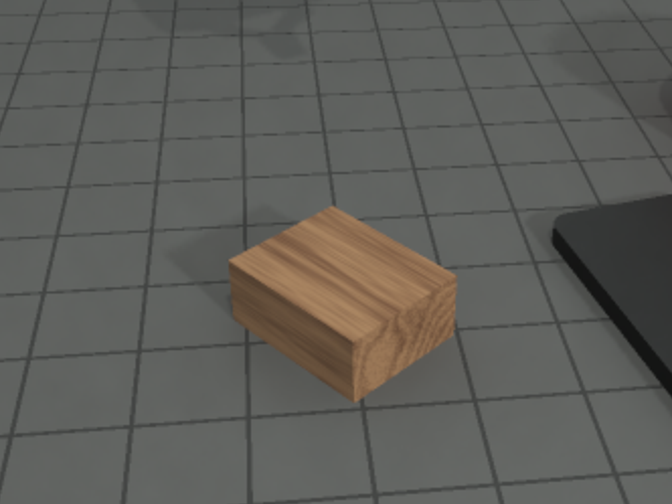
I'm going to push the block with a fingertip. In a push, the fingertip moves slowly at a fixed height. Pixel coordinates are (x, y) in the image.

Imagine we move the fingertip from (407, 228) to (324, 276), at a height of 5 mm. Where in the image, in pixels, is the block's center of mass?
(342, 298)

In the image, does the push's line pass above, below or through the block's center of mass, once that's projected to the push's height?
Above it

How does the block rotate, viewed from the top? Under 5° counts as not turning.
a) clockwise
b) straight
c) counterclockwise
c
